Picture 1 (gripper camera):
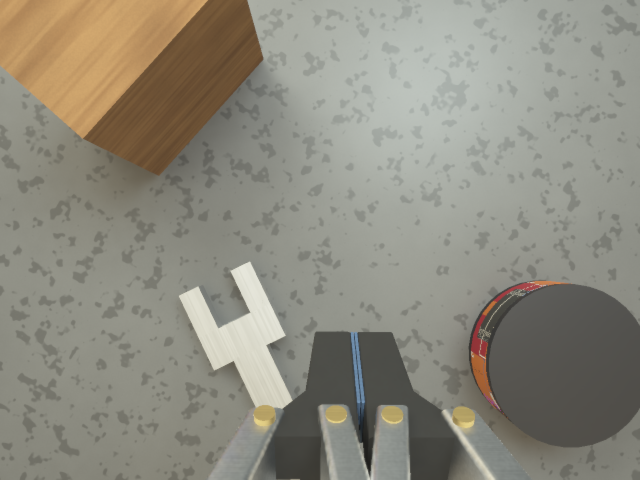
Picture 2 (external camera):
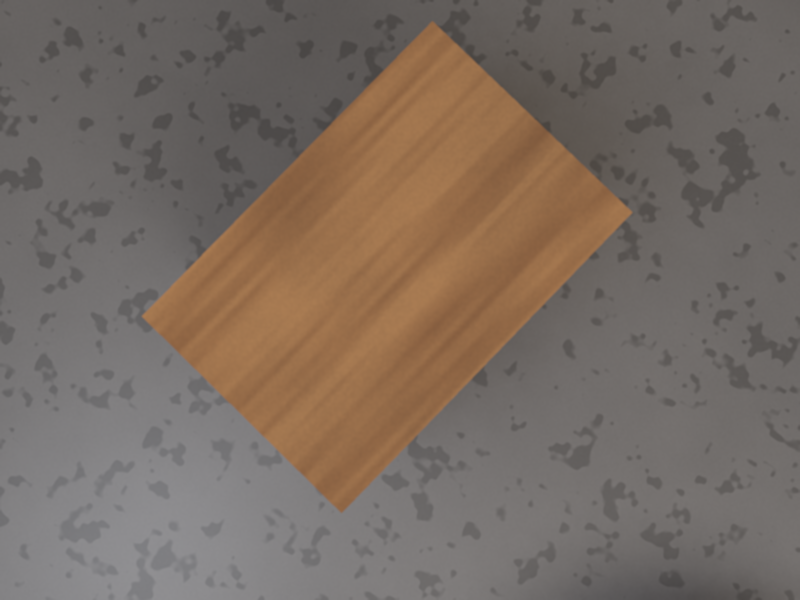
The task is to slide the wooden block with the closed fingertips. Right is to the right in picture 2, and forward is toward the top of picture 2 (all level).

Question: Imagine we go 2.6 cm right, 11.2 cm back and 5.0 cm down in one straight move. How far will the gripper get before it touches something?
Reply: All the way
